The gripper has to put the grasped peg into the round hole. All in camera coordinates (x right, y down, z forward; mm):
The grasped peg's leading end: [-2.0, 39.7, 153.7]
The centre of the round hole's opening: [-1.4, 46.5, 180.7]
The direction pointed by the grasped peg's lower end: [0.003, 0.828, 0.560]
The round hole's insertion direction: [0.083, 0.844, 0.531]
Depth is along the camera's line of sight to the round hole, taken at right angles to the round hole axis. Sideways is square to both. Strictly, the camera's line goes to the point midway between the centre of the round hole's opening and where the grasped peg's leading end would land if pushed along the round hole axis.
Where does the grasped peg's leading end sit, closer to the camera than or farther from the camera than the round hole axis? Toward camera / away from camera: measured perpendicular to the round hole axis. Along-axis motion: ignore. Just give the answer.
Closer
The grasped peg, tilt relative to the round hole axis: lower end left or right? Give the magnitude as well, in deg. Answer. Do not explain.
Left, 4.4 degrees
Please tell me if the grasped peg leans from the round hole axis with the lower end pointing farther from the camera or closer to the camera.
Farther
